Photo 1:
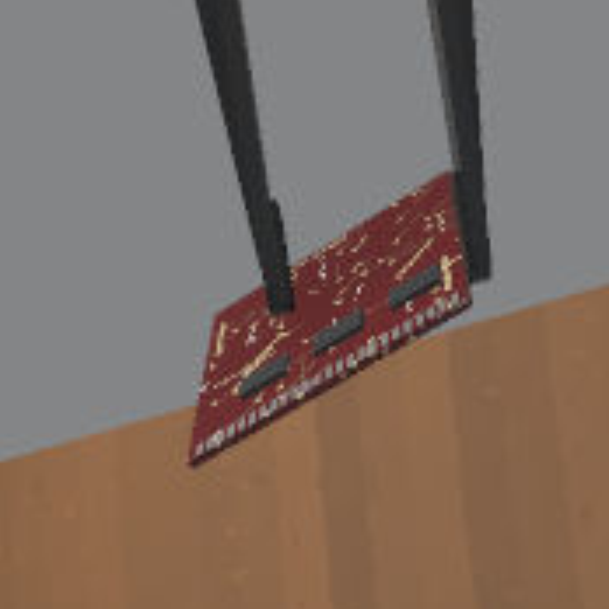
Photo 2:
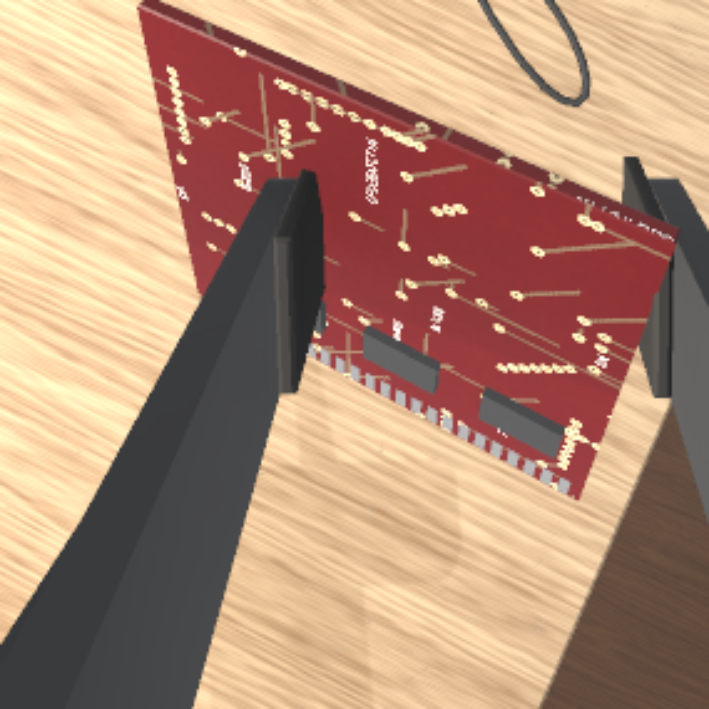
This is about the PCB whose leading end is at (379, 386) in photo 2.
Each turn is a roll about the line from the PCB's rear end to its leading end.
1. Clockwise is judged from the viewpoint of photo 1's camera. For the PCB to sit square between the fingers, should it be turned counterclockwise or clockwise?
Clockwise
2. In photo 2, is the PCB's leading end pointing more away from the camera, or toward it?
Away
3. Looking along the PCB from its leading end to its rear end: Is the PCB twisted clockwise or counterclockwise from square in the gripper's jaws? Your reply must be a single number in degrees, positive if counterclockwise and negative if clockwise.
25
